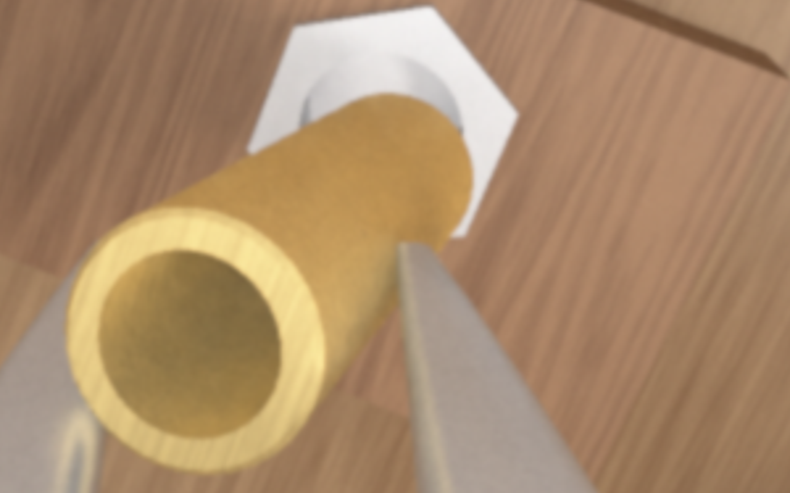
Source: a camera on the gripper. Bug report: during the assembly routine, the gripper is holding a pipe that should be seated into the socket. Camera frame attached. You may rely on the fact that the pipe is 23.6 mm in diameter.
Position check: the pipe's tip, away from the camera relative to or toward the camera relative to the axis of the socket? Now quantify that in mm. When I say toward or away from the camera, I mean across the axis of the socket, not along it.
Toward, 0.6 mm
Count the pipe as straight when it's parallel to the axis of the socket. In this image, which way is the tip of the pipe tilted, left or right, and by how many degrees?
Right, 10 degrees
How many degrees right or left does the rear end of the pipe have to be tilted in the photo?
10° right.
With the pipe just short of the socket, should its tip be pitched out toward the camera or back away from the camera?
Out toward the camera
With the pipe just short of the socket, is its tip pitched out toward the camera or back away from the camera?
Back away from the camera
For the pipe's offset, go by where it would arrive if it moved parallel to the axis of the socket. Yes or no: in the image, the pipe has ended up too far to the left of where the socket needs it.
No
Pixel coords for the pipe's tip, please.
(389, 176)
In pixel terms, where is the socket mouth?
(380, 132)
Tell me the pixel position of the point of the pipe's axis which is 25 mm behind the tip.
(347, 212)
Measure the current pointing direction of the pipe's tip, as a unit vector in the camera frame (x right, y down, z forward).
[0.30, -0.15, 0.94]
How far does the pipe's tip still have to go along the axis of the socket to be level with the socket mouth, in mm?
23.6 mm
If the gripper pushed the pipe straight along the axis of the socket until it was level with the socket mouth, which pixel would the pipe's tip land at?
(397, 132)
